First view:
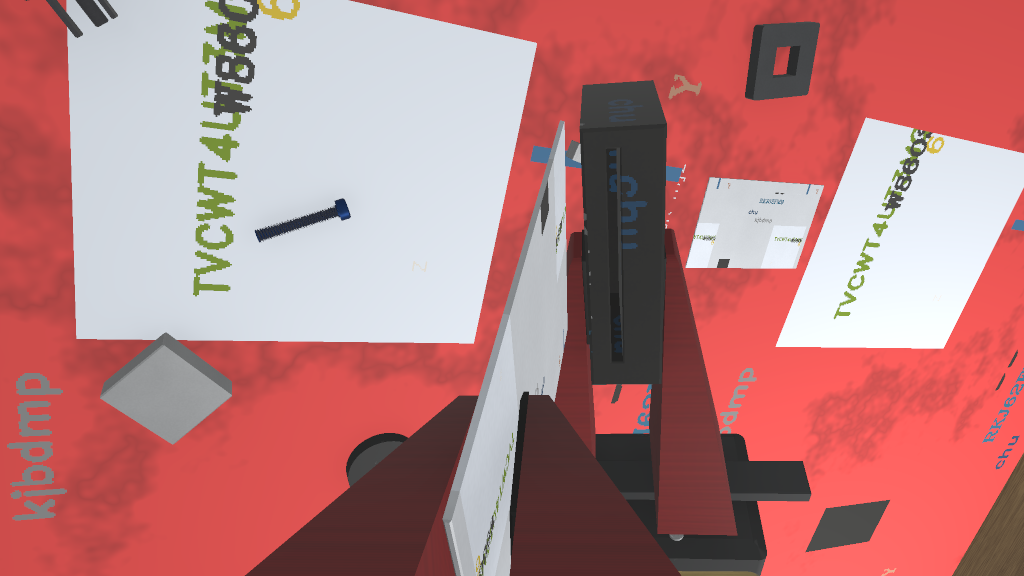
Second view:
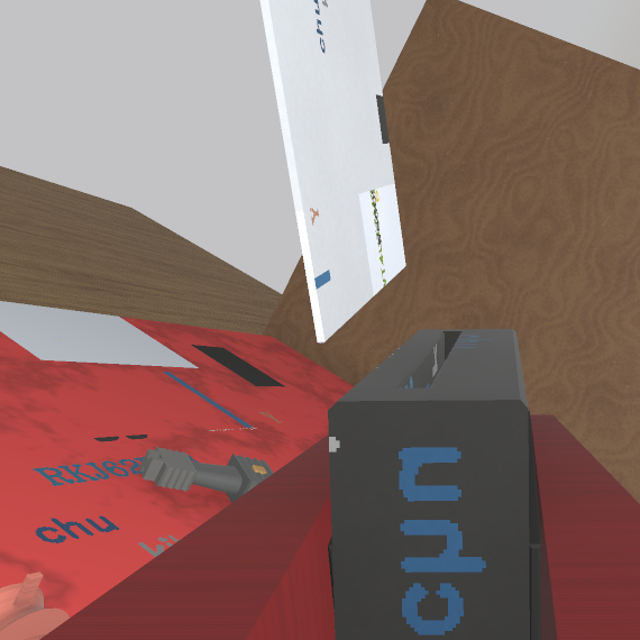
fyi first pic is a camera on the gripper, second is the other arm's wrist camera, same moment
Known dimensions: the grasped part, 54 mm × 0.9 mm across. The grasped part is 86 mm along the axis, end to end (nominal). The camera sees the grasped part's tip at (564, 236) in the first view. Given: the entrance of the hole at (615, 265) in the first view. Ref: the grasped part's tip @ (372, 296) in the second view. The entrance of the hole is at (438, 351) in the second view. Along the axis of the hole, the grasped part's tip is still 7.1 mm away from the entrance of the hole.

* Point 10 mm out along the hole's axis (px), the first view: (616, 287)
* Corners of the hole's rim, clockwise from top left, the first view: (606, 149), (619, 148), (623, 362), (611, 362)
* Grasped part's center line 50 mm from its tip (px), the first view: (525, 414)
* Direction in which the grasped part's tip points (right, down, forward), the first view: [0.17, -0.63, 0.76]
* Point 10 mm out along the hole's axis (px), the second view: (437, 278)
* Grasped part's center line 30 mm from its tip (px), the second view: (341, 91)
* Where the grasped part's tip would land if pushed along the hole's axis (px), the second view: (373, 343)
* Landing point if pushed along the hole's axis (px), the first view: (565, 222)
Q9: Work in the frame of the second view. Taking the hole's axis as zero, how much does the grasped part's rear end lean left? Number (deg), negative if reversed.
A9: 6
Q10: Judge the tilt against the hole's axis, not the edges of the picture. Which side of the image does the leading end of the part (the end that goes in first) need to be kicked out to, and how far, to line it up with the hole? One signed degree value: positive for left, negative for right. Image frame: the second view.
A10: 6°
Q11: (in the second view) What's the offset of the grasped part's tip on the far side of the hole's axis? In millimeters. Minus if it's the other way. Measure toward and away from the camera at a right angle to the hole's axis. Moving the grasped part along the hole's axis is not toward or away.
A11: 12.7
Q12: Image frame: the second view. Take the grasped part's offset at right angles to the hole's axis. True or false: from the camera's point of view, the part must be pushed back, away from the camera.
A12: False
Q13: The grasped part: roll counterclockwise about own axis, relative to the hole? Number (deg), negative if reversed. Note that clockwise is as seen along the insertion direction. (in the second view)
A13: -3
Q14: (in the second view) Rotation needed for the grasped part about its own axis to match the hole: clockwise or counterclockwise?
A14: Counterclockwise
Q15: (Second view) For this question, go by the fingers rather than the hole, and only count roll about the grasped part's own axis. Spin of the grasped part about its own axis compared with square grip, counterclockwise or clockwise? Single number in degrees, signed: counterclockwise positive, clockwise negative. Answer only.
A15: 1
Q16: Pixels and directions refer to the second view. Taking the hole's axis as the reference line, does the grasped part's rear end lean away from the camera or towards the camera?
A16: Towards
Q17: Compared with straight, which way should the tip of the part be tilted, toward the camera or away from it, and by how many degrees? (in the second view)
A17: Toward the camera, 8°
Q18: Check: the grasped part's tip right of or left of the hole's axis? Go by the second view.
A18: Left
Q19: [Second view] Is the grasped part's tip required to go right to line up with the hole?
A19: Yes
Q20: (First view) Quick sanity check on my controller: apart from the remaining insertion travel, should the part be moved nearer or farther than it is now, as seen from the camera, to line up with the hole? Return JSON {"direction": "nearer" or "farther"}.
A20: {"direction": "farther"}
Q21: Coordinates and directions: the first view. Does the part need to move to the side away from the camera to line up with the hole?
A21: Yes
